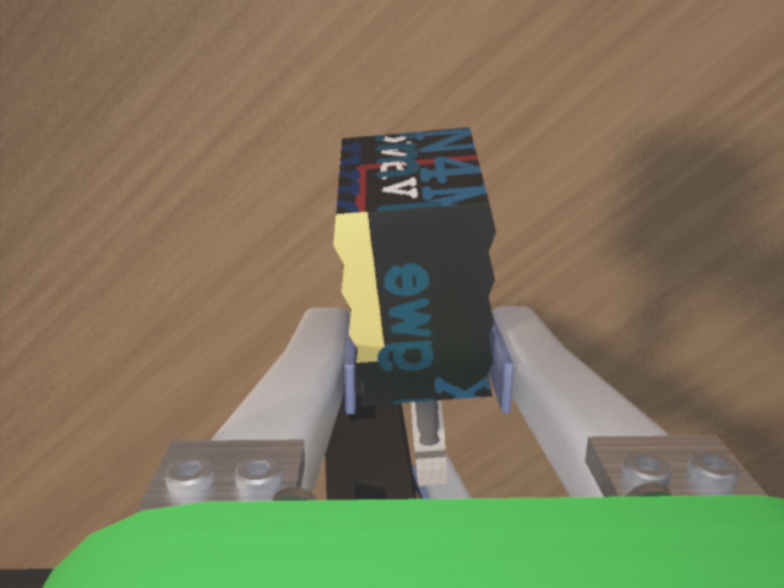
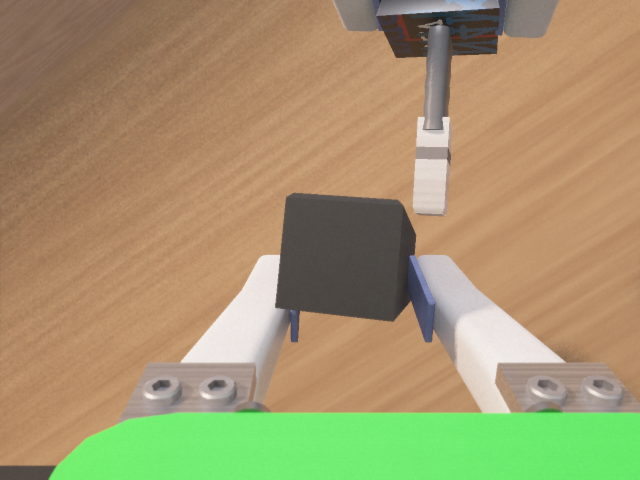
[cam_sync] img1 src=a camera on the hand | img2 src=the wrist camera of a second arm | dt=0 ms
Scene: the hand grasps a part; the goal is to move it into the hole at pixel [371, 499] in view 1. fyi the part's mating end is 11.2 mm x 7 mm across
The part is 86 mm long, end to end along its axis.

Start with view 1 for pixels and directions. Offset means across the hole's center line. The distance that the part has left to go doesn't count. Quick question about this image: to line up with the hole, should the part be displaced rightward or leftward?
It should be displaced leftward.
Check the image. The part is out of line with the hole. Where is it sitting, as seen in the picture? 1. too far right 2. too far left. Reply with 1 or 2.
1
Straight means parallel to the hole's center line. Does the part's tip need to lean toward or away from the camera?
It needs to lean toward the camera.
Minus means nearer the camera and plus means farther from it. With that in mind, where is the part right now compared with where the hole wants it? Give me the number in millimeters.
+7 mm
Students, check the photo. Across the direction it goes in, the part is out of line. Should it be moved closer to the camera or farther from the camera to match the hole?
Closer
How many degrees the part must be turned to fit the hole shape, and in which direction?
5° counterclockwise
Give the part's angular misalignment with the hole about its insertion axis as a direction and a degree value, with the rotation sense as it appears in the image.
clockwise 5 deg
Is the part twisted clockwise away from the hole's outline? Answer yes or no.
Yes
